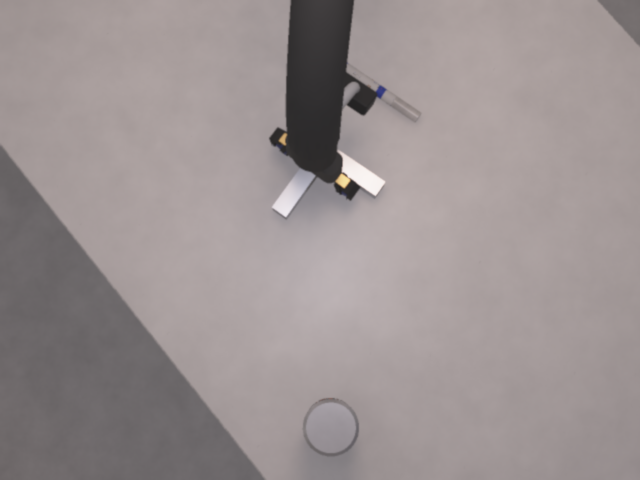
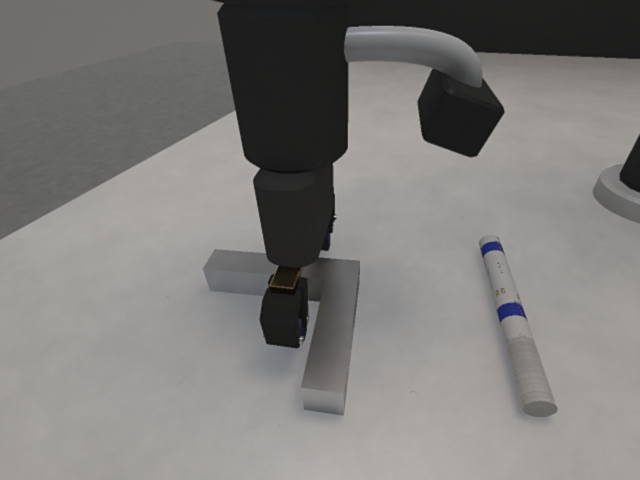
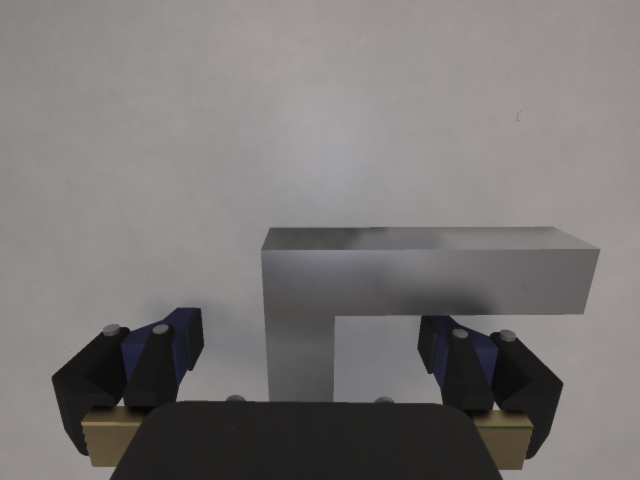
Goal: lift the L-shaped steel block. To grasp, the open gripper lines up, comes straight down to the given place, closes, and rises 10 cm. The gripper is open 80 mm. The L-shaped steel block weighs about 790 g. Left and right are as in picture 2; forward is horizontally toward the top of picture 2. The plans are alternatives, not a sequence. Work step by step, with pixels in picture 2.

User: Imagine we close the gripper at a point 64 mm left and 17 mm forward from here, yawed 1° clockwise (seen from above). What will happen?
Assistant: Open fingertips: (203, 311) and (245, 240)
Their height above the table: 8 mm
Way in: clear.
The fingers overlap it by 15 mm from their tips.
Width at the pads: 22 mm
Once gripped, the pads press on it head-on.
Weight: about 790 g
Center of mass: (301, 299), 69 mm horizontally from the middle of where it's gripped
That's more twist than the pads can resist.
Answer: It swings in the fingers, since they grip too far from its center of mass.

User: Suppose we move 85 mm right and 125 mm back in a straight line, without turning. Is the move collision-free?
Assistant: Path of the gripper's tip: (308, 285) to (485, 473)
Height above the table: 8 mm to 8 mm
After 10 mm, a finger hits the L-shaped steel block at (315, 341).
Answer: No.

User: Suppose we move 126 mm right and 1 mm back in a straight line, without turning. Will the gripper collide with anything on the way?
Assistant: Path of the gripper's tip: (308, 285) to (481, 280)
Height above the table: 8 mm to 8 mm
After 7 mm, a finger hits the L-shaped steel block at (318, 329).
Answer: Yes.

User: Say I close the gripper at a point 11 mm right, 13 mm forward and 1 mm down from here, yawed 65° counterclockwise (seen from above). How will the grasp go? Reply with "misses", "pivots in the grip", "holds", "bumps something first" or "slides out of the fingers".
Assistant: Open fingertips: (283, 254) and (368, 294)
Their height above the table: 8 mm
Way in: clear.
The fingers overlap it by 16 mm from their tips.
They meet a corner or a slope.
That's too steep for friction to hold.
Answer: slides out of the fingers

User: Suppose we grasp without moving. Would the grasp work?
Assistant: Open fingertips: (295, 328) and (319, 250)
Their height above the table: 8 mm
Way in: clear.
The fingers overlap it by 15 mm from their tips.
Width at the pads: 22 mm
Once gripped, the pads press on it head-on.
Weight: about 790 g
Center of mass: (301, 299), 21 mm horizontally from the middle of where it's gripped
The pads can hold that.
Answer: Yes.

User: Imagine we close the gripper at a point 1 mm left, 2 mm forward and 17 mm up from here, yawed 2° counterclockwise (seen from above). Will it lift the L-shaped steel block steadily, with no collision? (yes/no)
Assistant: Open fingertips: (292, 308) and (314, 232)
Their height above the table: 26 mm
Way in: clear.
Between the pads: nothing. They close 2 mm short of it.
Answer: no

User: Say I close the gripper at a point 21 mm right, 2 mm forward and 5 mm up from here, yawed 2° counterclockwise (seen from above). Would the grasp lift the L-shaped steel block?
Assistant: Open fingertips: (328, 320) and (342, 243)
Their height above the table: 13 mm
Way in: a finger hits the L-shaped steel block at (340, 313).
Answer: No

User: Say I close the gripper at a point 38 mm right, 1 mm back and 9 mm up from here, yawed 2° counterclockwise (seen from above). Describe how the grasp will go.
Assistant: Open fingertips: (355, 319) and (363, 241)
Their height above the table: 18 mm
Way in: a finger hits the L-shaped steel block at (353, 314).
Answer: A finger hits the L-shaped steel block on the way in.
